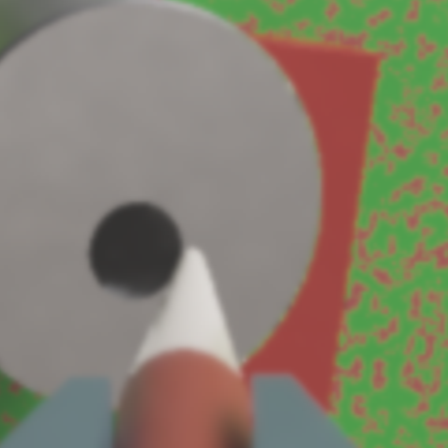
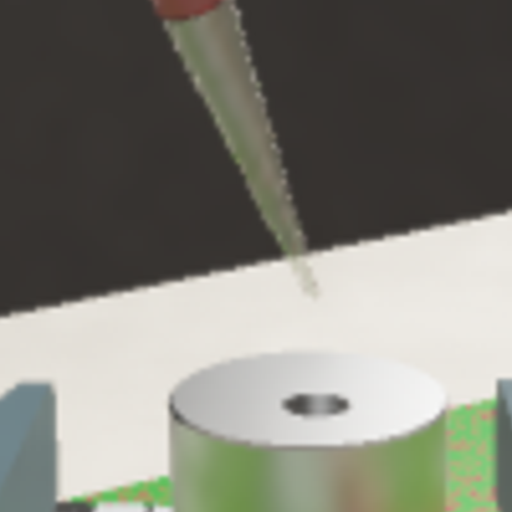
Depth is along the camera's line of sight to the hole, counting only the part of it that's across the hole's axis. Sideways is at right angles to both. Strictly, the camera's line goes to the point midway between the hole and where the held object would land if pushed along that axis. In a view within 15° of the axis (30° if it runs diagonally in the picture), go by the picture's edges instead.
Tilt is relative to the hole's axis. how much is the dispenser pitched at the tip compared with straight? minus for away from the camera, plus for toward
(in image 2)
-9°
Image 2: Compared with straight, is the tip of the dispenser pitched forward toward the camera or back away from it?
The tip is pitched back away from the camera.
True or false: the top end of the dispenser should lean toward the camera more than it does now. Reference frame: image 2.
False
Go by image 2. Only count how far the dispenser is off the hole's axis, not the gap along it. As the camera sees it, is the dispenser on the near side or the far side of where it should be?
the far side
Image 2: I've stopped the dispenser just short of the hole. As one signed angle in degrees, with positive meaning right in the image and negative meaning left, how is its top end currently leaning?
-20°
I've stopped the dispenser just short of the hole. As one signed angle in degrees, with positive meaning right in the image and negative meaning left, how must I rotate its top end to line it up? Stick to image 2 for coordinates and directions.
20°
